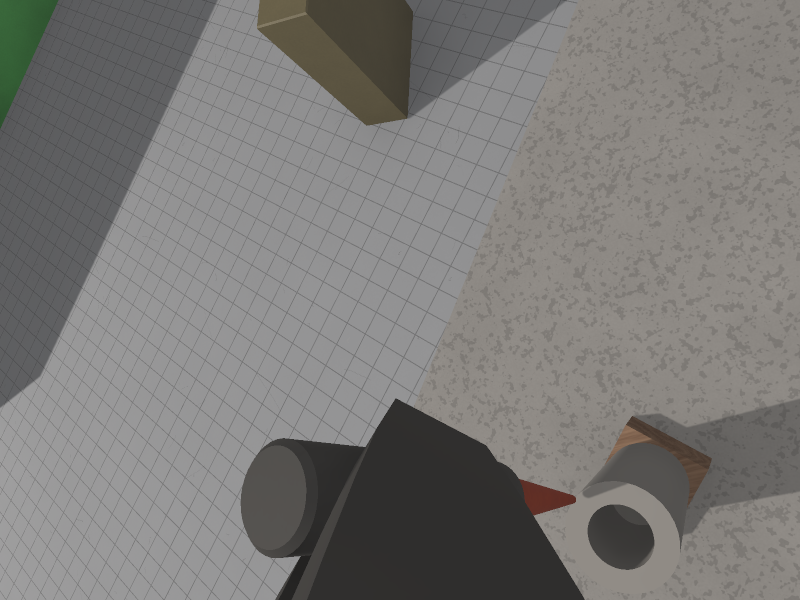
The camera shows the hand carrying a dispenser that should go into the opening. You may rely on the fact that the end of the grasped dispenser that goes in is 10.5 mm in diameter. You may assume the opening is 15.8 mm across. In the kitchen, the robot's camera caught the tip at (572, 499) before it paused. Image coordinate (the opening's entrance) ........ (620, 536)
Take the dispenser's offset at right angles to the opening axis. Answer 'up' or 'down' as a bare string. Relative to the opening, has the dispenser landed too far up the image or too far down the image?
up
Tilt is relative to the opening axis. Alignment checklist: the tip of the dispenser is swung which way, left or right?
right
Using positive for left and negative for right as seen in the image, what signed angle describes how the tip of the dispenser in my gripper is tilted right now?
-10°
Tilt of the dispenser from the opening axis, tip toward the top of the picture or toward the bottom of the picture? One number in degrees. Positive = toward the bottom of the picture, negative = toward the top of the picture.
12
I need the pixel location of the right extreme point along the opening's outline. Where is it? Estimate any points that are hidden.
(654, 541)
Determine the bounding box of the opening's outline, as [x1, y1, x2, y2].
[587, 504, 654, 569]
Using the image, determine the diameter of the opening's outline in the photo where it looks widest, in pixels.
72
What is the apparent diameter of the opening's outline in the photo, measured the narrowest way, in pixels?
60
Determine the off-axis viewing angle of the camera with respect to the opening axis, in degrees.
18
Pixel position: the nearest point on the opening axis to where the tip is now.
(618, 540)
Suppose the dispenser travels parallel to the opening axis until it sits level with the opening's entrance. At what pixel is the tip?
(574, 496)
